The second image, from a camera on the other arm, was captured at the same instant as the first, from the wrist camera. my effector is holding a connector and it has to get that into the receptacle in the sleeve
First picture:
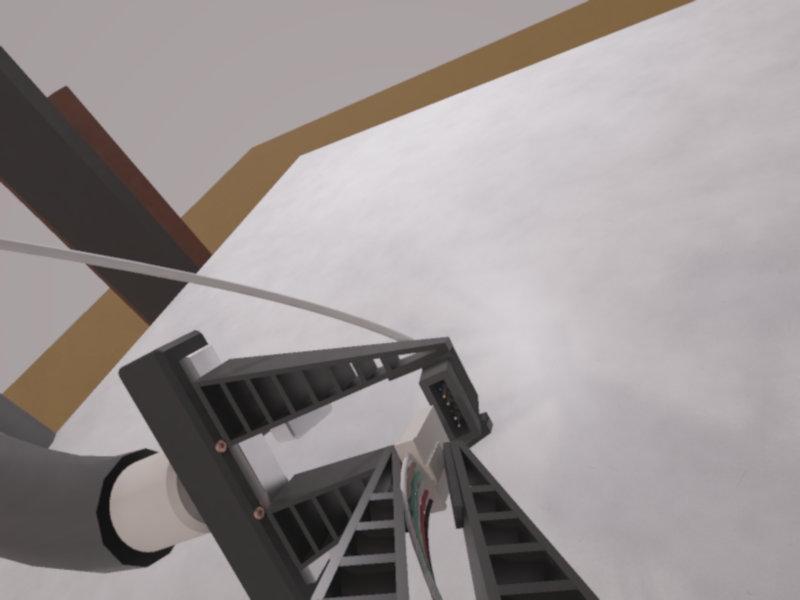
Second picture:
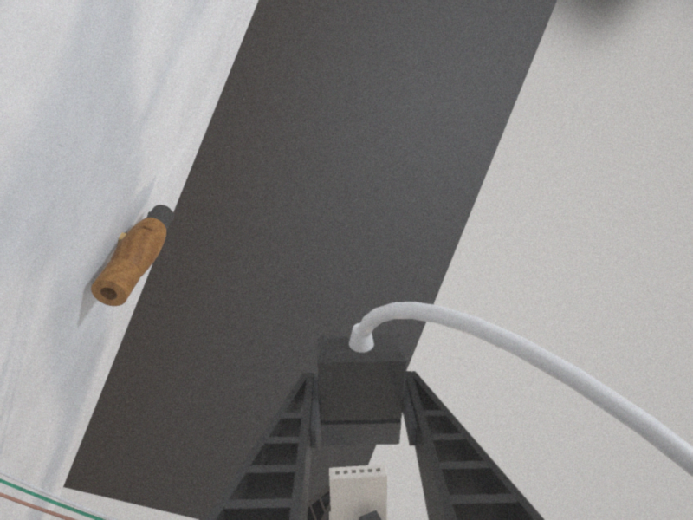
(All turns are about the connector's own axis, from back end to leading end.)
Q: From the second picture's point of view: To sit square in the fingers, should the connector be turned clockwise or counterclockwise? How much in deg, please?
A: 21.7° counterclockwise
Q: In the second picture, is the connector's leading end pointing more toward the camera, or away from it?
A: Toward
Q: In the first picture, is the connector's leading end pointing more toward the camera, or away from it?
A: Away
